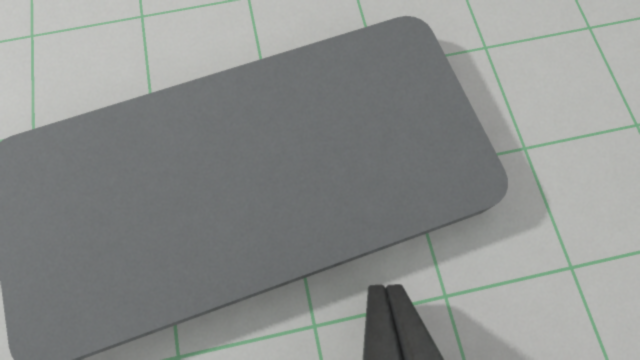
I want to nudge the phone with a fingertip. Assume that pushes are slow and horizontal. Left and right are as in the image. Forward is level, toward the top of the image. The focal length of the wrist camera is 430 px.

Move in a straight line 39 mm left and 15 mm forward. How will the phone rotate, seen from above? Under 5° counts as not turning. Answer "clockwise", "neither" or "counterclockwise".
clockwise
